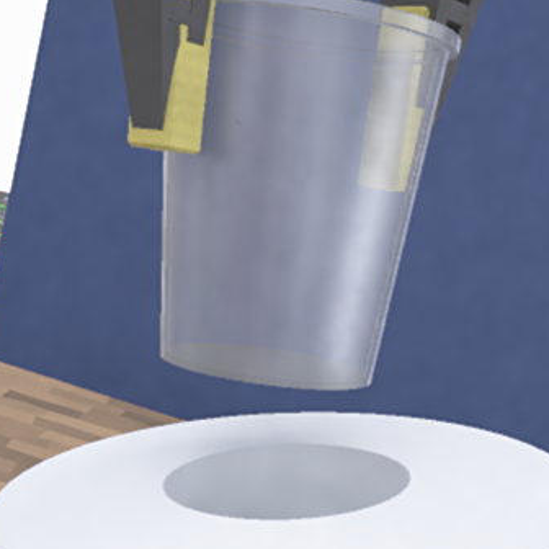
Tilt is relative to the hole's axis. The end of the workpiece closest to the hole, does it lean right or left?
It leans left.

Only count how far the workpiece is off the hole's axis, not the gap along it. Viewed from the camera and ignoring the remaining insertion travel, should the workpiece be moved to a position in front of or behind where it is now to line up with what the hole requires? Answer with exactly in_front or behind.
in_front

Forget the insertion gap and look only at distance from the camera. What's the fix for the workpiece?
Move it toward the camera.

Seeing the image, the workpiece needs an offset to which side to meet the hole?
The right

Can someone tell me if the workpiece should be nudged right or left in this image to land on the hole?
It should be nudged right.

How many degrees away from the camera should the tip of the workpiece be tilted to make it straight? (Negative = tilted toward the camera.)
2.8°

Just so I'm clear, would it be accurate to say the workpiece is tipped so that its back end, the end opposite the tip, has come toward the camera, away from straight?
No

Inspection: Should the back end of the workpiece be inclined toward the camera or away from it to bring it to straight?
The back end should be inclined 2.8° toward the camera.
